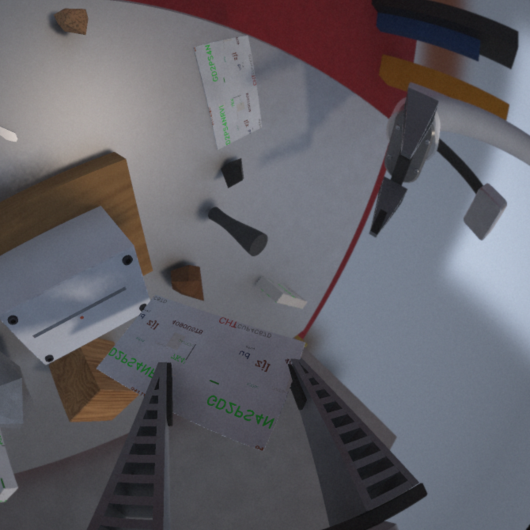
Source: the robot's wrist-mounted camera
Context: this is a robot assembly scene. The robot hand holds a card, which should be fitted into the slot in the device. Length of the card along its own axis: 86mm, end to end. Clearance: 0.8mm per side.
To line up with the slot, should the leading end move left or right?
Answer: left
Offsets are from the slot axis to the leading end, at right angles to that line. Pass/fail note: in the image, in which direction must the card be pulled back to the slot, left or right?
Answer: Left
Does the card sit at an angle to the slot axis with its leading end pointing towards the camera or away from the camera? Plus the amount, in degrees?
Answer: away, 6 deg
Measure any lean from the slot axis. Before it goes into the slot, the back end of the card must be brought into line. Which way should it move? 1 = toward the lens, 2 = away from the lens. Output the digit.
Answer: 2
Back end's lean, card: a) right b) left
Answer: a
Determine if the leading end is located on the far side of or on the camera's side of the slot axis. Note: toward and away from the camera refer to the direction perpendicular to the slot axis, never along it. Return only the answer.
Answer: far side
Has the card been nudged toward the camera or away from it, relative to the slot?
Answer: Away from it
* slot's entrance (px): (78, 312)
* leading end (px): (127, 329)
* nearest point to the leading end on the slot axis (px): (86, 329)
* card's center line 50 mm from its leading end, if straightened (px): (178, 406)
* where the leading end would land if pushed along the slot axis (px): (118, 314)
